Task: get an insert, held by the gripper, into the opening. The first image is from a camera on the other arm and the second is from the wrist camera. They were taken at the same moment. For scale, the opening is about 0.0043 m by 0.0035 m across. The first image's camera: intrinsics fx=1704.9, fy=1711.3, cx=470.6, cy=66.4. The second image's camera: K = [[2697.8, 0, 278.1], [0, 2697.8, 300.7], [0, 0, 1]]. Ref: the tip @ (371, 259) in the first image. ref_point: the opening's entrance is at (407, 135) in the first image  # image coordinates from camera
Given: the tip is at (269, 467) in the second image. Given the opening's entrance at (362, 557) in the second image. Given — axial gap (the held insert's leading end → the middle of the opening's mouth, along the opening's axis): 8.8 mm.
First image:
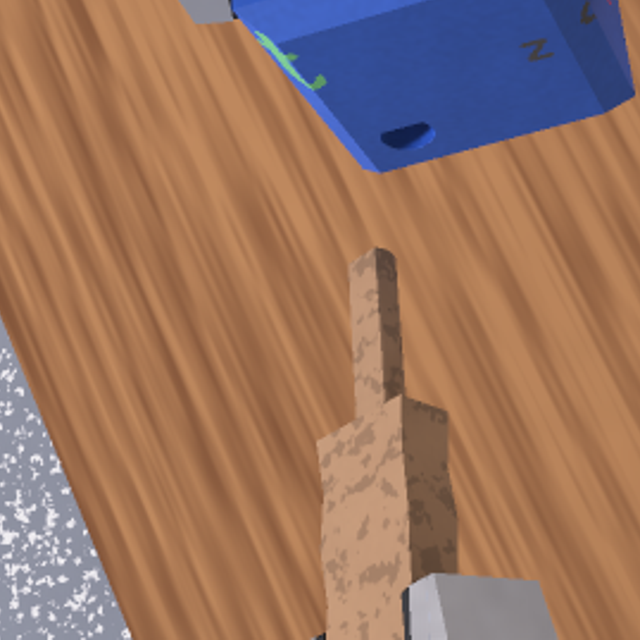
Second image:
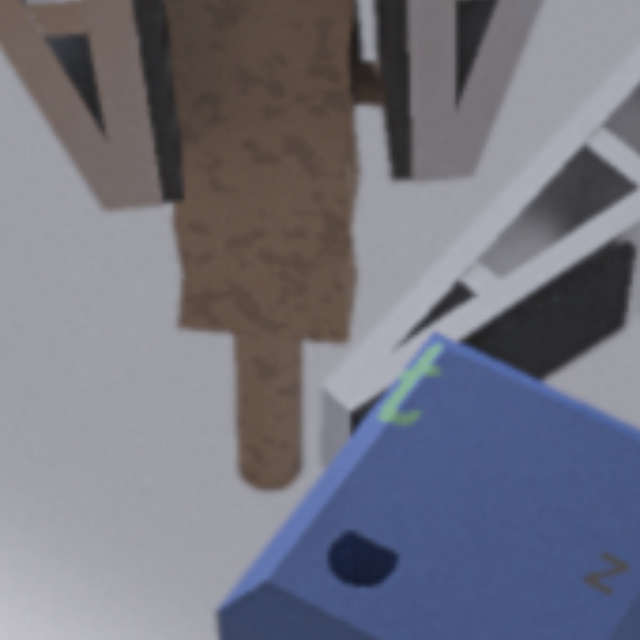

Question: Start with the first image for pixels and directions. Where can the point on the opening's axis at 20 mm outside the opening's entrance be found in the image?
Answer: (429, 366)

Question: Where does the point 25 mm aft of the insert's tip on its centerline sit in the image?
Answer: (390, 567)

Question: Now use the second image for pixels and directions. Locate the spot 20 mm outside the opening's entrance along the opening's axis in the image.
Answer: (357, 353)

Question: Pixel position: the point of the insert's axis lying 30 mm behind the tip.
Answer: (266, 94)

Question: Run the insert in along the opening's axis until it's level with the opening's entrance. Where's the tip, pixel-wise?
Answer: (276, 551)

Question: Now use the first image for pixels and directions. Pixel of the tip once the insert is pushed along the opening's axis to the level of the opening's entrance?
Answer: (364, 164)

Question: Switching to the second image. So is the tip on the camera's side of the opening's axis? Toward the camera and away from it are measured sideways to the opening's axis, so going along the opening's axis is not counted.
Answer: no

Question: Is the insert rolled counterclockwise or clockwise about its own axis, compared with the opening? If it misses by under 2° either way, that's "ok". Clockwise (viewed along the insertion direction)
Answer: counterclockwise

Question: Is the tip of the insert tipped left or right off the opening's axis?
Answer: left

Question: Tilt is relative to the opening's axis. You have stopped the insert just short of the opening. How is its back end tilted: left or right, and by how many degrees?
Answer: Right, 2°

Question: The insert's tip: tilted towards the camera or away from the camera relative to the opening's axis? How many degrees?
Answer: towards, 2°

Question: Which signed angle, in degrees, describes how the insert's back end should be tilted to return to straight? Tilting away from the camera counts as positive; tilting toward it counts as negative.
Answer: -2°
